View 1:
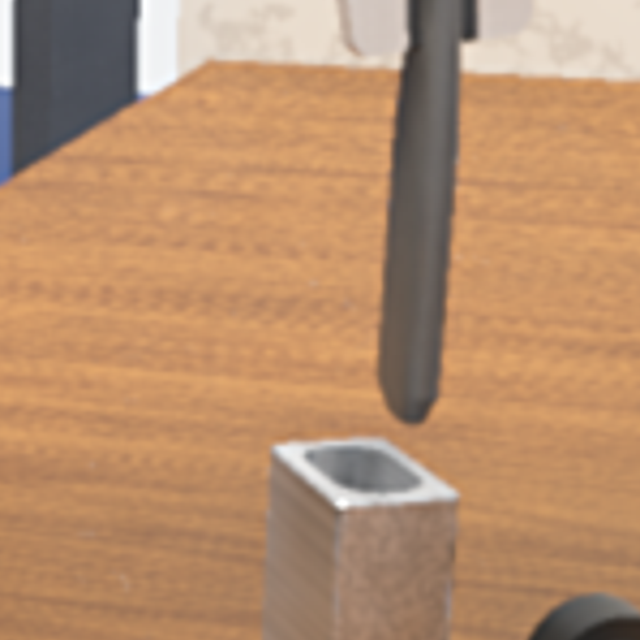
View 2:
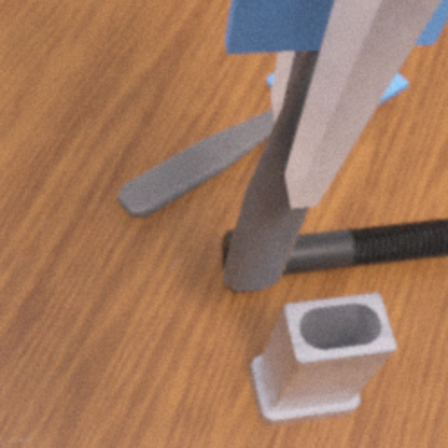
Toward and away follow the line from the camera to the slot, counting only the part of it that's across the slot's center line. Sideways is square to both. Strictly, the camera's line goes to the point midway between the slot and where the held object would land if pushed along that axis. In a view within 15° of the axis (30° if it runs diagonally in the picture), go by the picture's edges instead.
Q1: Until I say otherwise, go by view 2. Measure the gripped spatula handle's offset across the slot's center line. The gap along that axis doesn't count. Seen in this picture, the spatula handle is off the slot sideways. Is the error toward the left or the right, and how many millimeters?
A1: Toward the left, 23.0 mm
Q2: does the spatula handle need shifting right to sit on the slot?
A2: yes
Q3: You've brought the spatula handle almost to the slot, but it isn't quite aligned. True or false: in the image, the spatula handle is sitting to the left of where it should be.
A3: True
